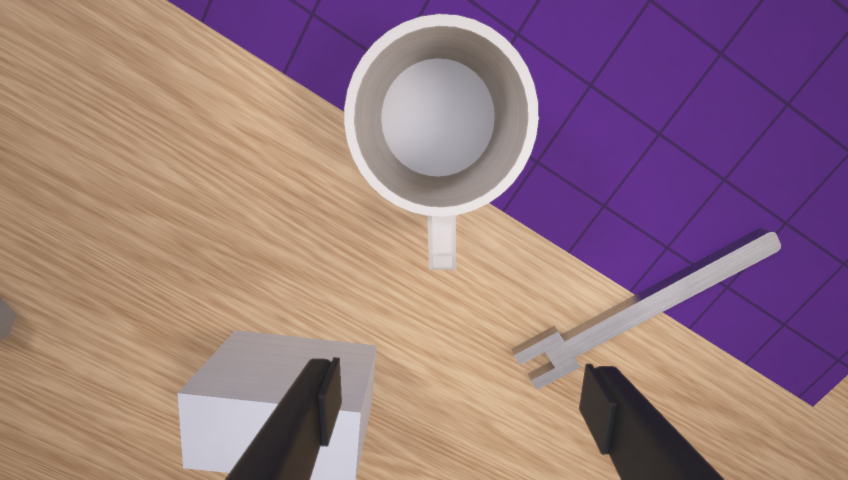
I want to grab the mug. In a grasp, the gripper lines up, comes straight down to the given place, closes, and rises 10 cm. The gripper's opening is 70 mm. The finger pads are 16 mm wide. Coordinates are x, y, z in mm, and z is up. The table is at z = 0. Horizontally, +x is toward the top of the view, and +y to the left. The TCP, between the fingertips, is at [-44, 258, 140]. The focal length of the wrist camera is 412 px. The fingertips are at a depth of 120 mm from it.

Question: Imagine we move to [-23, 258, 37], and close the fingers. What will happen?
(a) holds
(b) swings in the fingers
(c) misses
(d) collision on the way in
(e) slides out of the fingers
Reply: a

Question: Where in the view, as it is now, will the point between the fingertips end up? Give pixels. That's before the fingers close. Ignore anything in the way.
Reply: [448, 224]

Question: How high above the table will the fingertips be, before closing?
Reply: 37 mm
